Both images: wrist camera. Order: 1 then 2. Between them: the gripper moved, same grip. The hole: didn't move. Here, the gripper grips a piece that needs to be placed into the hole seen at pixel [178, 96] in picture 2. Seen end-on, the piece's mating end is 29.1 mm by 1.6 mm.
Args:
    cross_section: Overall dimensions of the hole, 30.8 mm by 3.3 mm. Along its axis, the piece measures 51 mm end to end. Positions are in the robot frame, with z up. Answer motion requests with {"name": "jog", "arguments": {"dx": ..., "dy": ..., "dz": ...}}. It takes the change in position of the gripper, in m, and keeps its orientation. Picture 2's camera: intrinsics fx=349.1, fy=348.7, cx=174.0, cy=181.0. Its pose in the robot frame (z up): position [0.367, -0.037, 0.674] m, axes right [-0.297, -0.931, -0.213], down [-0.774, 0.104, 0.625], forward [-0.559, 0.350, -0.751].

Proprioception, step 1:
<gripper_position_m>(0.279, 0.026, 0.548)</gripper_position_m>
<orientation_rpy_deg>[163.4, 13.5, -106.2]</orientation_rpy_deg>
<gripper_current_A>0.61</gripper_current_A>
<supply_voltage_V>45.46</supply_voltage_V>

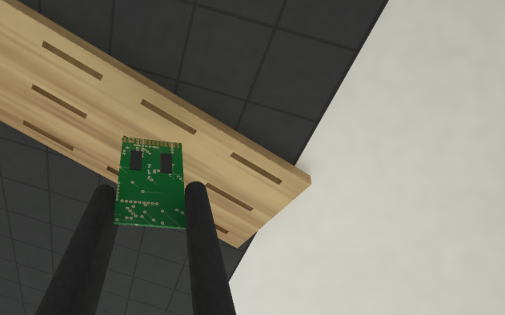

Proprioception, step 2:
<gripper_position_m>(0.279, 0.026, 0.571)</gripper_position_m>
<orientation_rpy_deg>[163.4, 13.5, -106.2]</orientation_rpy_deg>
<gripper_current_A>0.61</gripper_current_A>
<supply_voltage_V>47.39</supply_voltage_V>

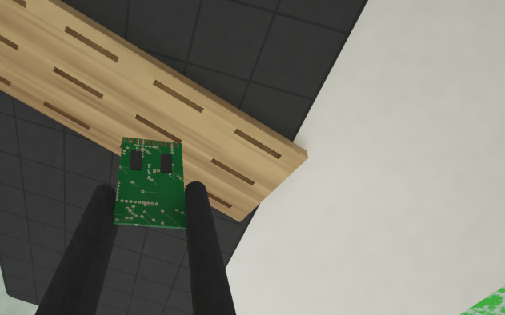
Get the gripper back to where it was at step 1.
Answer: {"name": "jog", "arguments": {"dx": 0.000, "dy": 0.000, "dz": -0.023}}
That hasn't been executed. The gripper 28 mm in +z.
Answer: {"name": "jog", "arguments": {"dx": 0.000, "dy": 0.000, "dz": 0.028}}
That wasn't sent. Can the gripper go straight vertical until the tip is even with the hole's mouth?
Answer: {"name": "jog", "arguments": {"dx": 0.000, "dy": 0.000, "dz": -0.033}}
